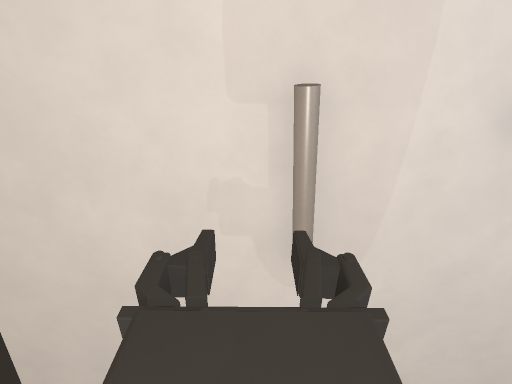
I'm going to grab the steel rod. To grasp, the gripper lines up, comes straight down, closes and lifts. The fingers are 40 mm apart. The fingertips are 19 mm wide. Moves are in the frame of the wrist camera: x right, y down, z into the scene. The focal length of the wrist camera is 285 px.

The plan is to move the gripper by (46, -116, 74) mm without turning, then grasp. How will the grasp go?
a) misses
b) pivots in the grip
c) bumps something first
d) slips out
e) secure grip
b

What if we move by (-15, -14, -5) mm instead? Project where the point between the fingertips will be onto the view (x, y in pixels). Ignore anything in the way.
(224, 218)

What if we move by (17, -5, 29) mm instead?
(282, 227)
